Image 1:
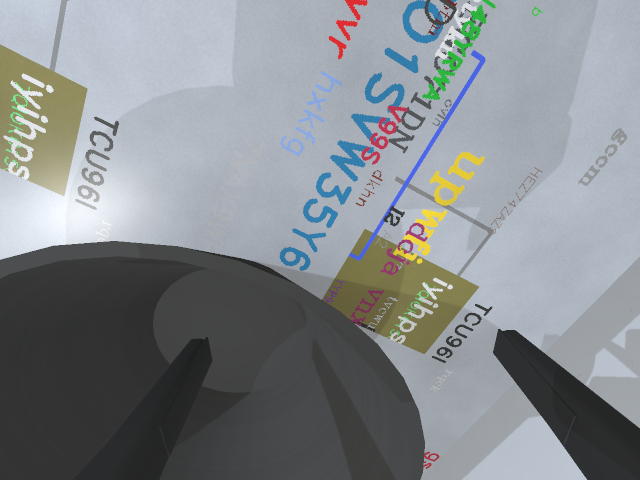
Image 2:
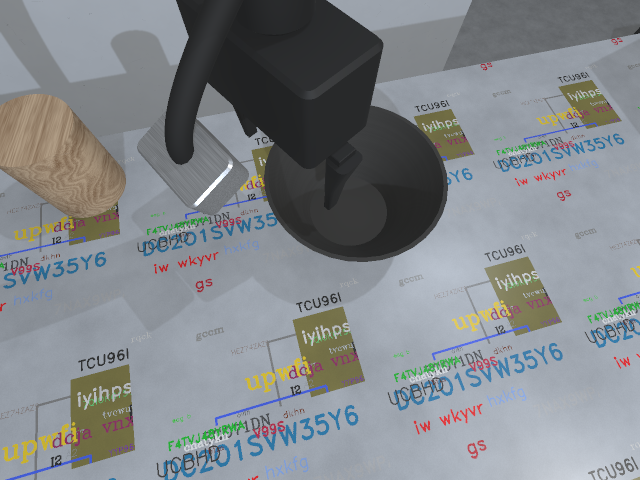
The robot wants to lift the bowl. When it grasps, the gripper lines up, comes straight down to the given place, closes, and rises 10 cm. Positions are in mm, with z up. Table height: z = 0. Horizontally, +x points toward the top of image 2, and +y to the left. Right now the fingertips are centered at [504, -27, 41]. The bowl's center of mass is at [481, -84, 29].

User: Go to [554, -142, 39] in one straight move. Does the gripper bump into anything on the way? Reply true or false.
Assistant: true
